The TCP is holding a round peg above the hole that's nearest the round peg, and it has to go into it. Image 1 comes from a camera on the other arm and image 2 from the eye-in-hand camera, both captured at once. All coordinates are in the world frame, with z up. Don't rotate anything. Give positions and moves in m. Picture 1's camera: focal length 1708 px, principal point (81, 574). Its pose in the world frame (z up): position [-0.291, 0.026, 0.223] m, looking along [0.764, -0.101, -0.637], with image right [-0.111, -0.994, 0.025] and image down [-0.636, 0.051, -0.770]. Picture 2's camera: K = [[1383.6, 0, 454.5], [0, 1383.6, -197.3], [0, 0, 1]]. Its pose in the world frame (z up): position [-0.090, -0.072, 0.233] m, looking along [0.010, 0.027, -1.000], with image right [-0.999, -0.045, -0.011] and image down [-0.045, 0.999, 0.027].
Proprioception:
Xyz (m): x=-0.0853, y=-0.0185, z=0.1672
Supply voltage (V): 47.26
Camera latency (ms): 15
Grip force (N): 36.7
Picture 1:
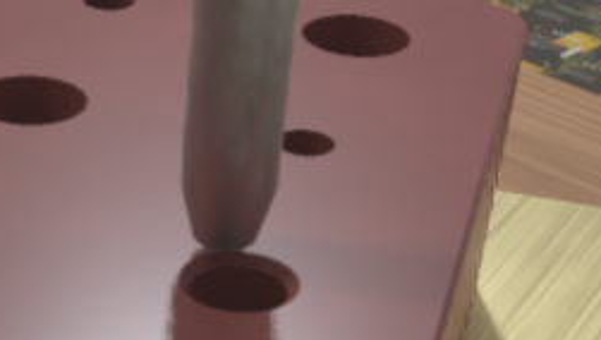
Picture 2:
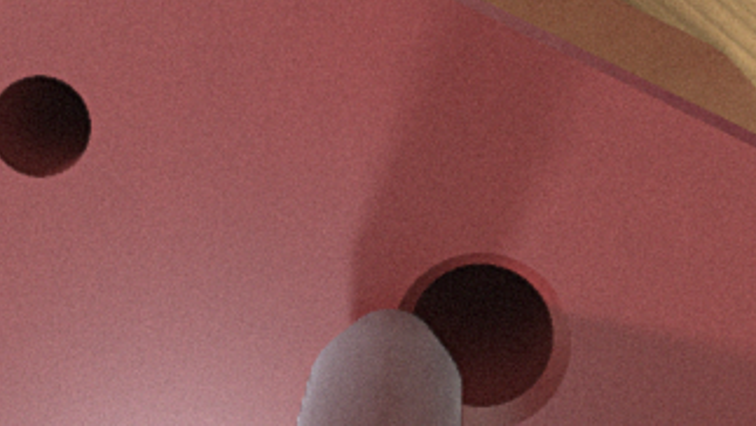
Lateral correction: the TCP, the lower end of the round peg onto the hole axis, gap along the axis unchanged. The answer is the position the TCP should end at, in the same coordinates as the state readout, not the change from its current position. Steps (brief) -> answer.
Now at x=-0.0853, y=-0.0185, z=0.1672
Move by x=-0.0081, y=-0.0008, z=0.0000
x: -0.0853 - 0.0081 = -0.0934
y: -0.0185 - 0.0008 = -0.0193
z: 0.1672 + 0.0000 = 0.1672
So: x=-0.0934, y=-0.0193, z=0.1672
